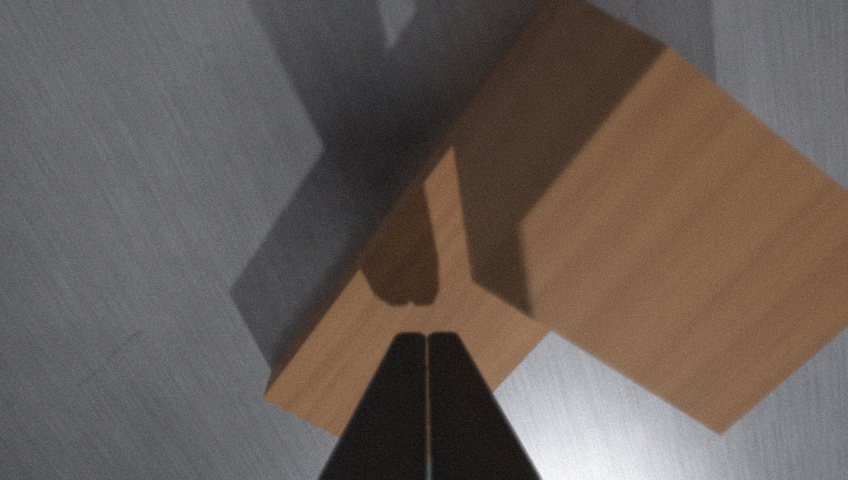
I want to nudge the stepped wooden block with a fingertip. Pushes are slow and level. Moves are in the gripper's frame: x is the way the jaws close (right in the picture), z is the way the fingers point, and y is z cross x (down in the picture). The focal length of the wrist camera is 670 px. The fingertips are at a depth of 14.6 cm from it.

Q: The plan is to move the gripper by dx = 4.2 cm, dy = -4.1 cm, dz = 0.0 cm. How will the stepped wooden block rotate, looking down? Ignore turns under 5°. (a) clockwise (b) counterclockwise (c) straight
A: b

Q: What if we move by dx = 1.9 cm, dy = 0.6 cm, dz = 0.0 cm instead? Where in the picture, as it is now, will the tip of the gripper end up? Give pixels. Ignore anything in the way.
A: [513, 371]

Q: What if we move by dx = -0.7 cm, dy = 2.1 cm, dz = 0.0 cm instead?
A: [398, 424]

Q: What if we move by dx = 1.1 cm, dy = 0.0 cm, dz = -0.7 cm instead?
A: [478, 366]
